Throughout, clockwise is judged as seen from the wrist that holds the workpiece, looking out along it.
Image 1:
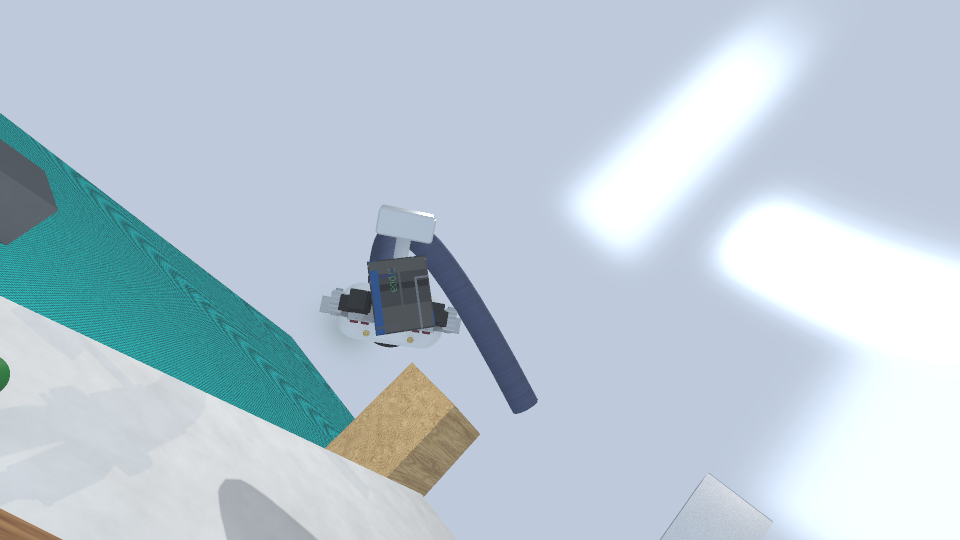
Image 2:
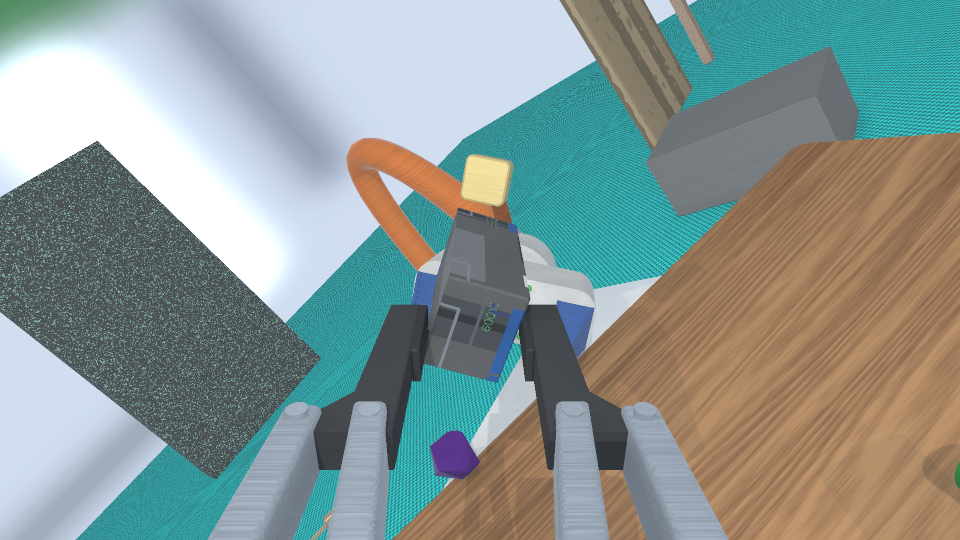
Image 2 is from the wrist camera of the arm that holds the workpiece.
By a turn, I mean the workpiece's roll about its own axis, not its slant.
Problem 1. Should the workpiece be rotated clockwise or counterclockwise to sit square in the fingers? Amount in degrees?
18 deg counterclockwise
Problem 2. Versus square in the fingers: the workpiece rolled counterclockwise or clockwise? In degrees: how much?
18 deg clockwise
